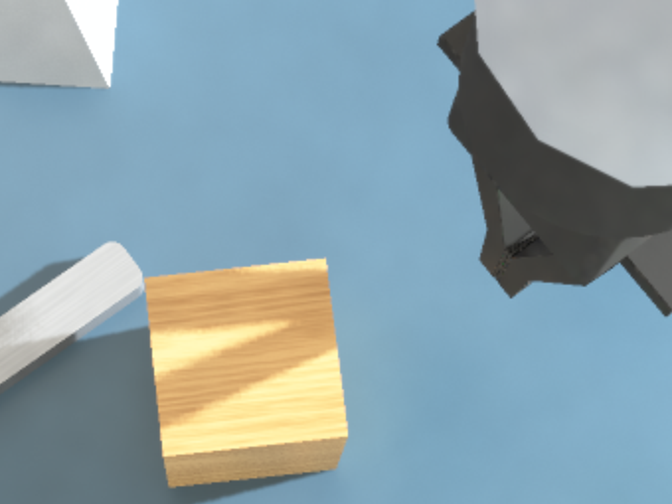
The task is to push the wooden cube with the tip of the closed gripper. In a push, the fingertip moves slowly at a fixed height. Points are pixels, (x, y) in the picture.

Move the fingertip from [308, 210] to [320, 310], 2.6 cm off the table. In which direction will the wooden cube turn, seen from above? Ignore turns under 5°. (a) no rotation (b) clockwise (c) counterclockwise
b
